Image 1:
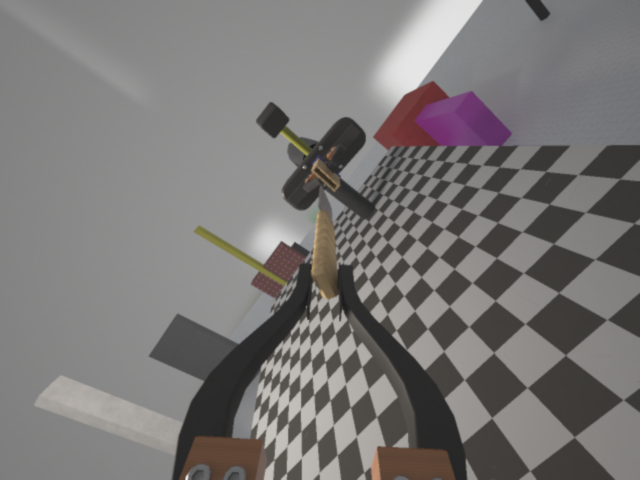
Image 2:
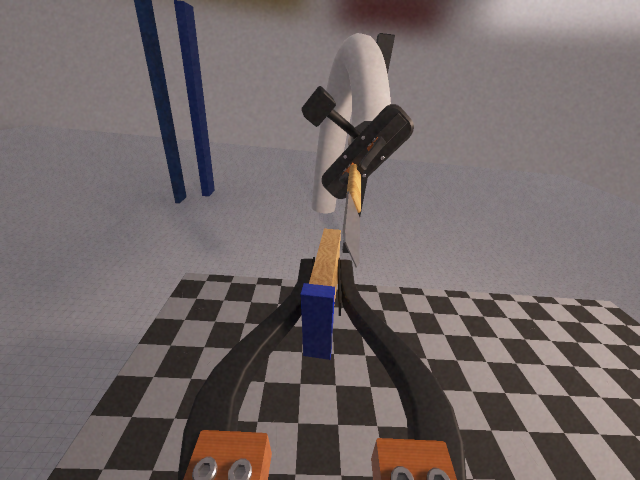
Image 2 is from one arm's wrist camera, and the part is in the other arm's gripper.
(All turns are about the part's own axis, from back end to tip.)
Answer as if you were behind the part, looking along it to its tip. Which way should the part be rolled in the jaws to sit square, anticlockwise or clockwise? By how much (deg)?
25° clockwise

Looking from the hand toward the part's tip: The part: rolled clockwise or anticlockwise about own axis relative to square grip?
anticlockwise
